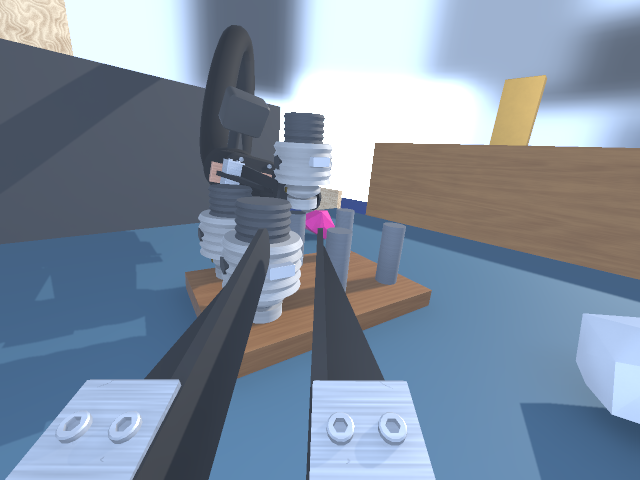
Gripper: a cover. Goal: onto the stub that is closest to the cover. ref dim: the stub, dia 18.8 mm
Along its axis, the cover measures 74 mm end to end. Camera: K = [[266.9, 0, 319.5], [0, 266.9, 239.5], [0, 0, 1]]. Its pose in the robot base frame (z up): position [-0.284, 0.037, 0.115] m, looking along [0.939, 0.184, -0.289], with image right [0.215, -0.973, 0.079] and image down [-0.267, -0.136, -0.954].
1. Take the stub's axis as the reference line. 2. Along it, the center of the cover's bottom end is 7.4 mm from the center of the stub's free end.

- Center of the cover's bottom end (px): (301, 206)
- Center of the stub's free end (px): (296, 212)
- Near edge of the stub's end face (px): (295, 214)
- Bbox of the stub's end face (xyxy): [285, 210, 306, 214]
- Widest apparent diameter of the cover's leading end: 30 px
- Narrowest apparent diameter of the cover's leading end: 7 px
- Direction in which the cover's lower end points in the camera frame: [-0.05, 0.94, 0.35]
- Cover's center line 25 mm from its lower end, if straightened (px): (303, 177)
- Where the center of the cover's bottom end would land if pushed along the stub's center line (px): (301, 214)
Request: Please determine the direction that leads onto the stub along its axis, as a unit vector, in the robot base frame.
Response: [0.00, 0.00, -1.00]
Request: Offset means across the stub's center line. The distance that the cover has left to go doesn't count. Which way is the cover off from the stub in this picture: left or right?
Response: right
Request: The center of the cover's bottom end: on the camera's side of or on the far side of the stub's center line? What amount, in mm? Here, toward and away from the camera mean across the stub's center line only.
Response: Can't tell exactly from this view: somewhere between 17 mm to the camera's side and 3 mm to the far side. A closer look or another angle would help.
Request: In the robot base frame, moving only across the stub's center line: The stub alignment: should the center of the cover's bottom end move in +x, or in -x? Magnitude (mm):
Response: Can't tell exactly from this view: somewhere between 0 mm and 11 mm +x. A closer look or another angle would help.
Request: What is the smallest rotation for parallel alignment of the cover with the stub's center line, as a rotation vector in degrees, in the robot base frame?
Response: [1, 4, 0]
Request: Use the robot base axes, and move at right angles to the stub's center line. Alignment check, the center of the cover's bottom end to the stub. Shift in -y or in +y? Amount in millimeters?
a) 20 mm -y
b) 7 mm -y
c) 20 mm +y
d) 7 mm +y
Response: d
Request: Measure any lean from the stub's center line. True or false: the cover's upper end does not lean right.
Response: true
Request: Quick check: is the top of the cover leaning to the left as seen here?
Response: Yes.
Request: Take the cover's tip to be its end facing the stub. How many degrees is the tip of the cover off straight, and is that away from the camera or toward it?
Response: 3°, away from the camera
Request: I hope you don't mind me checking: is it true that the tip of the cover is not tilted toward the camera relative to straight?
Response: Yes
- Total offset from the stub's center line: 10 mm
